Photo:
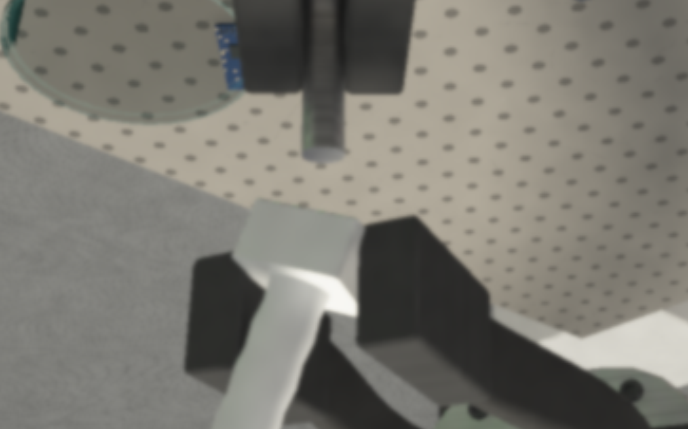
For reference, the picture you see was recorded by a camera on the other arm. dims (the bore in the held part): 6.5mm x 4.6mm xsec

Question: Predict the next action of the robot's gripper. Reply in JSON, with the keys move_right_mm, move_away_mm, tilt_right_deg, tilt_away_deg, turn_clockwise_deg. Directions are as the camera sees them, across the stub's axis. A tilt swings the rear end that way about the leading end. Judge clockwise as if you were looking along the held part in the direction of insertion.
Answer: {"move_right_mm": 0.0, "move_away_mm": 0.0, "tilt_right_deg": 20, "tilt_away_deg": -6, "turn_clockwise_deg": 19}
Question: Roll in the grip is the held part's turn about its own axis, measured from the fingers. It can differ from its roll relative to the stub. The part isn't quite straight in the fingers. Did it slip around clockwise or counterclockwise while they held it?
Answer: It slipped around clockwise, 10 degrees.
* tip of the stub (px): (323, 155)
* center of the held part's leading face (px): (322, 229)
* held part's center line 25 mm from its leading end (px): (255, 402)
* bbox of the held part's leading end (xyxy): [253, 196, 389, 262]
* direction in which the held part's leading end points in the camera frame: [0.34, -0.90, 0.26]
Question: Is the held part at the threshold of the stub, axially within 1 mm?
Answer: no
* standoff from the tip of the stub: 11.4 mm
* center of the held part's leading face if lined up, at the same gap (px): (322, 229)
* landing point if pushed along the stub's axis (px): (323, 155)
